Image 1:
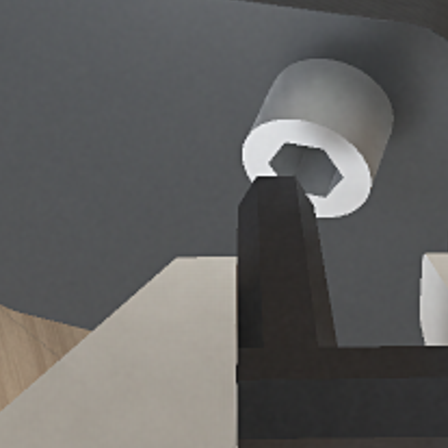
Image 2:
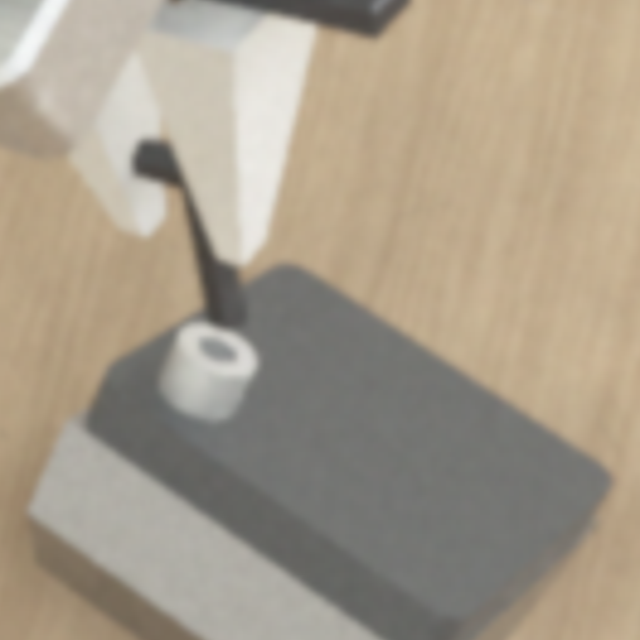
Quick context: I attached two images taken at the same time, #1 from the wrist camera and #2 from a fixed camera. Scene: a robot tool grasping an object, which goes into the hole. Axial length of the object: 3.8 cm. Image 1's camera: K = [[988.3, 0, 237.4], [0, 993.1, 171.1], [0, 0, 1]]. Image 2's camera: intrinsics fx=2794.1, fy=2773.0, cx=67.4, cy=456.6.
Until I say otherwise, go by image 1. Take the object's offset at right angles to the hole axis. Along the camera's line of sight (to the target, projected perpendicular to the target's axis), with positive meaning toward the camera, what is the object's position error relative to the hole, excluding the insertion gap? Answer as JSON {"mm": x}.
{"mm": 2.9}
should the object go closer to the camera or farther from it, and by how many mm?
farther from the camera, 2.9 mm
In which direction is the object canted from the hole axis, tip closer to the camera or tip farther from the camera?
Farther
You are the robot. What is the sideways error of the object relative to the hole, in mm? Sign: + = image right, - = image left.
-1.5 mm
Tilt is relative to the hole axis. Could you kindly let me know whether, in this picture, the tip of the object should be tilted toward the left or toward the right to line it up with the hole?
The tip should be tilted toward the right.
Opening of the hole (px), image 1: (305,170)
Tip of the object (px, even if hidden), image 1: (275,204)
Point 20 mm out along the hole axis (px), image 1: (246,309)
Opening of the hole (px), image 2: (217,350)
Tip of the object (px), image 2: (228,320)
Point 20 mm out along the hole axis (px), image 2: (257,263)
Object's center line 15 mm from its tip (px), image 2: (216,257)
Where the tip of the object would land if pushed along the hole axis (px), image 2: (211,356)
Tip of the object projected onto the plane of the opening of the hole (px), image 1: (299,149)
